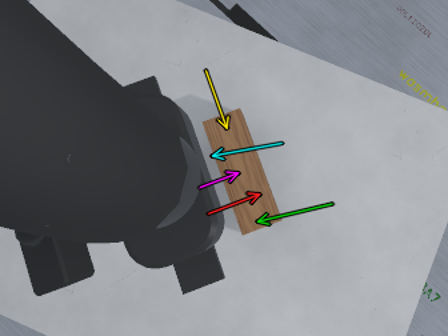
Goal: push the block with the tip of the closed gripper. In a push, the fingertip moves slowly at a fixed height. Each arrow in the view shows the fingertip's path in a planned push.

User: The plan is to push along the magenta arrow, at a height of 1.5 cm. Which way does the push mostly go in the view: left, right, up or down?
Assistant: right

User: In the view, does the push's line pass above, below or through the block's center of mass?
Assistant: Through it

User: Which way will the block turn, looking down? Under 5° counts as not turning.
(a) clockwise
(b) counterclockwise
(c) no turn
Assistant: c
